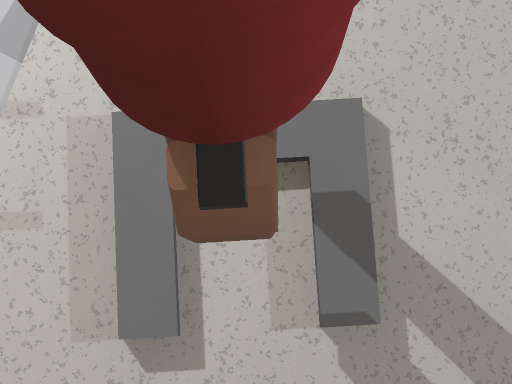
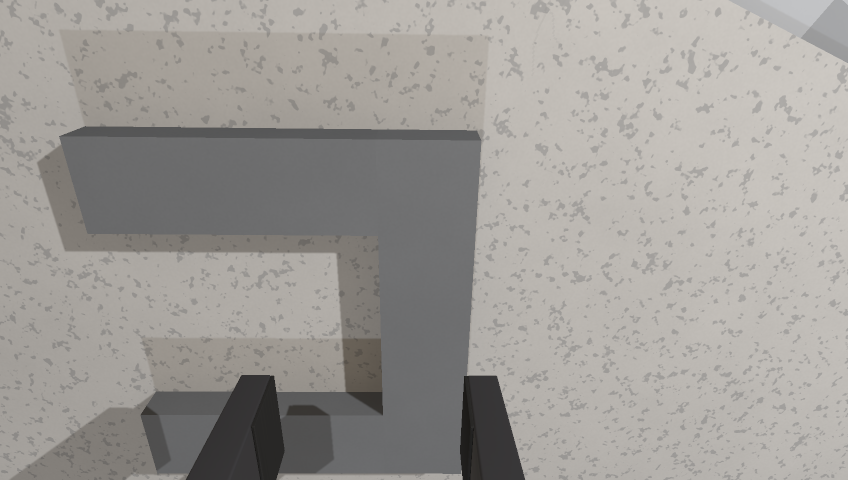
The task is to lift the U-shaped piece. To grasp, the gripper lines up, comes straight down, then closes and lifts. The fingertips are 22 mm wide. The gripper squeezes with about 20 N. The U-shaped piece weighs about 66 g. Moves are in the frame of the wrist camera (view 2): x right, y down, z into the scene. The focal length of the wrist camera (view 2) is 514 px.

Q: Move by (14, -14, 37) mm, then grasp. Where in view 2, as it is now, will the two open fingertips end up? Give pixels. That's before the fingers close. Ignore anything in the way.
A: (363, 324) and (500, 325)

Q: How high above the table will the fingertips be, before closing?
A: 6 mm

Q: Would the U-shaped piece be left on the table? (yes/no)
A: no
